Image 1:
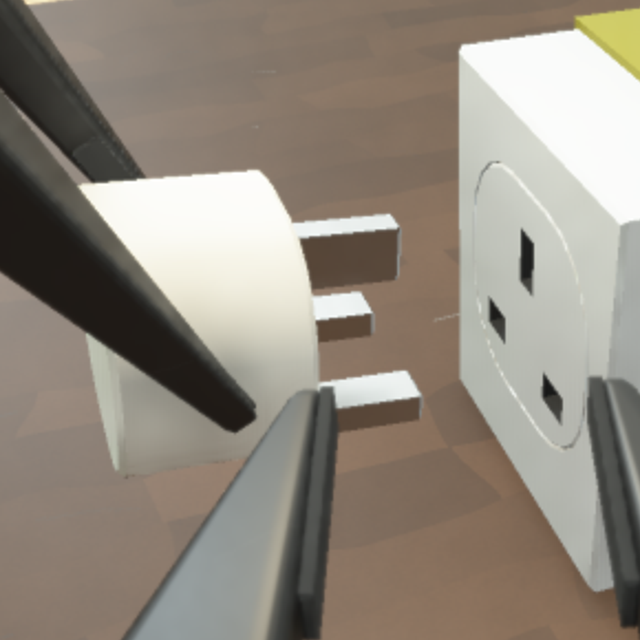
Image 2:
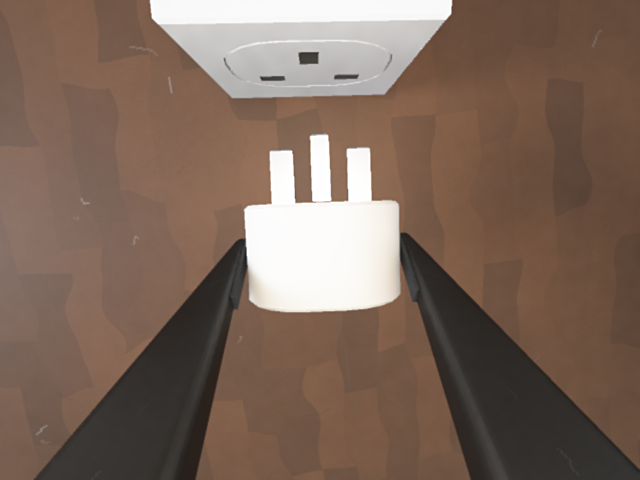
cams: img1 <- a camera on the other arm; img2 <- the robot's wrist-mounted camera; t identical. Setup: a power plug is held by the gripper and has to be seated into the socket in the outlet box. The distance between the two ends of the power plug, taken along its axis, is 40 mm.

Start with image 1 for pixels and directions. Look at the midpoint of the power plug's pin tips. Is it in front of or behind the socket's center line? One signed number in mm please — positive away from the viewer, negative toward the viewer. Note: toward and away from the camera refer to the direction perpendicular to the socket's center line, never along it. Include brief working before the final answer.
Image 1: leading end at [394, 294], socket at [525, 305]
Image 2: leading end at [319, 143], socket at [309, 67]
Let g be the gap along the axis, d the offset away from image 1's camera, and s the offset downward in image 1
s ≈ -5.3 mm
In image 1 it looks 17.5 mm out along the axis: 0.94 g + 0.34 d + 0.01 s = 17.5
In image 2 it looks 1.9 mm across the axis (right is positive): -0.82 d + 0.57 s = 1.9
Solving: g = 20.8 mm, d = -6.0 mm
=> -6.0

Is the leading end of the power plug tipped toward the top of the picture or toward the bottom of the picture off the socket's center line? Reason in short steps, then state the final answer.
Leading end at [394, 294]
20 mm back along its center line: [251, 311]
If it were straight, that would be at [252, 322]
The difference has a component of 10.8 px toward the top of the picture
At about 7.5 px/mm, that's 10.8 / 7.5 = 1.4 mm
Its tail end leans asin(1.4 / 20) = 4° that way, so its leading end points toward the bottom of the picture
=> down

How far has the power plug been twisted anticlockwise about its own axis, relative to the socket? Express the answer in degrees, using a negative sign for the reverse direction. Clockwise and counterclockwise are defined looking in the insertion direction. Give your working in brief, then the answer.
Across its leading end, its midline runs from [390, 363] to [398, 220]
Matched to the socket, that would run from [390, 362] to [398, 221]
So it's rolled about 1° anticlockwise
=> 1

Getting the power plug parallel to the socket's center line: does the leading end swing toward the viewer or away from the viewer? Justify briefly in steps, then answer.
If it were straight, the power plug would be seen about 76° from end-on
It's seen about 73° from end-on
Its tail end leans 76 - 73 = 3° toward the viewer, so its leading end points away from the viewer
=> toward
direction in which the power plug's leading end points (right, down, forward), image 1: [0.93, -0.14, 0.34]
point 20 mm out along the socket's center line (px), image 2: [312, 143]
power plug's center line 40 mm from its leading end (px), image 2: [325, 293]
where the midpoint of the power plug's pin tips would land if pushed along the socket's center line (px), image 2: [316, 57]
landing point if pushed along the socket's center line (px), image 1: [532, 267]

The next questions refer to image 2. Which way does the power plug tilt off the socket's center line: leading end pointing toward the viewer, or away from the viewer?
away

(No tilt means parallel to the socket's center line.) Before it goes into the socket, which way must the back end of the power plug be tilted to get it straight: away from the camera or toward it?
The back end must be tilted 5° away from the camera.

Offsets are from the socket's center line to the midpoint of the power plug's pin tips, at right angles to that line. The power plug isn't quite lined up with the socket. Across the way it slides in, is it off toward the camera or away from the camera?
toward

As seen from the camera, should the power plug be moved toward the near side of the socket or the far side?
far
